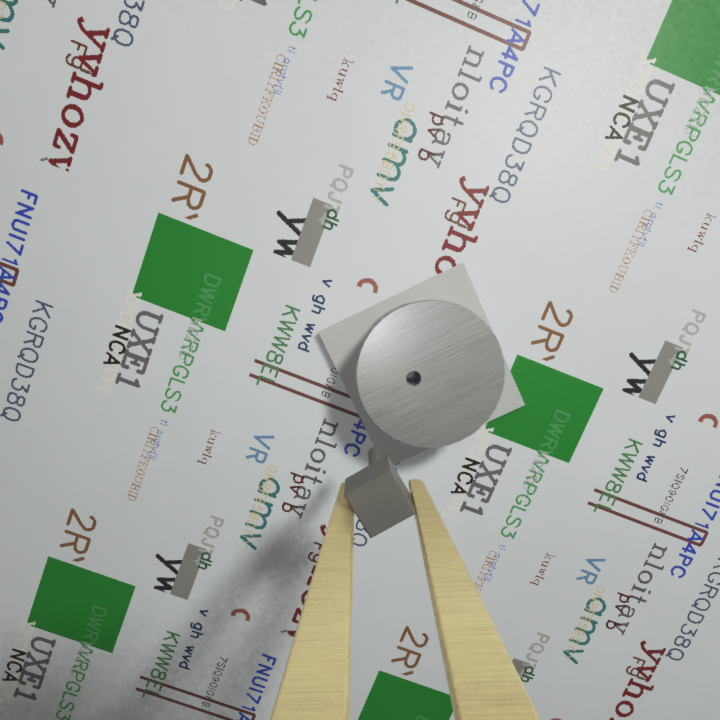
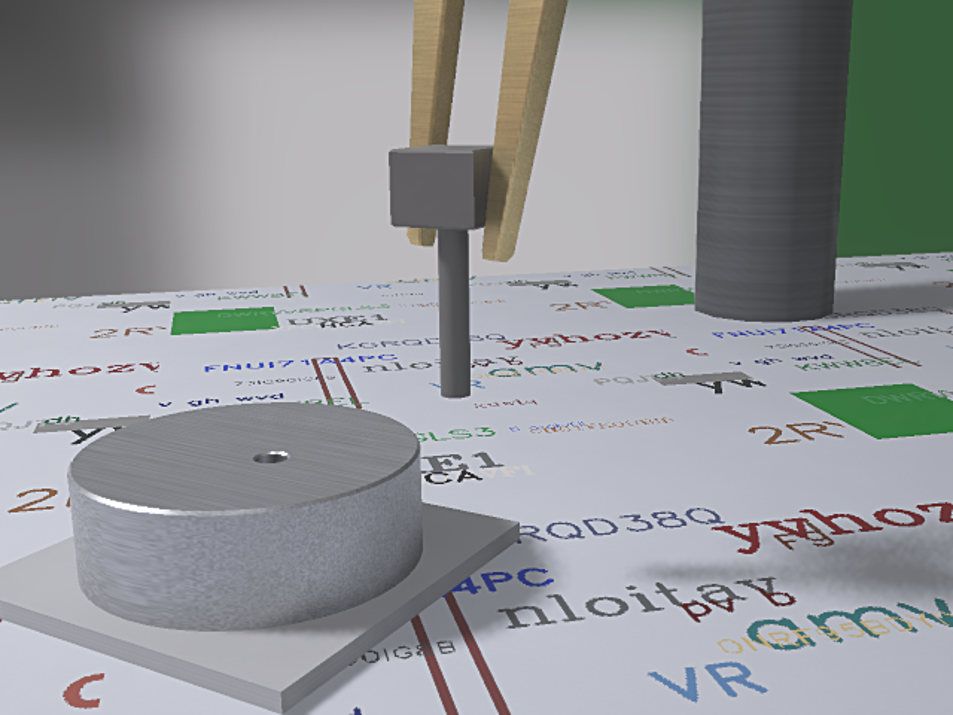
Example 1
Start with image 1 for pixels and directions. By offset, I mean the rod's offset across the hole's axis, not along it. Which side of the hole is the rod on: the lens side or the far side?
the far side
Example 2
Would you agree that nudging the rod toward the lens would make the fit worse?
No
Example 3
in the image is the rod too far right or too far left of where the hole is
too far left
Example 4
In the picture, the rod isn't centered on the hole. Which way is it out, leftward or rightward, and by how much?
Leftward, 27.9 mm
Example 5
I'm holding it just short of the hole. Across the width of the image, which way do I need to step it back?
To the right.
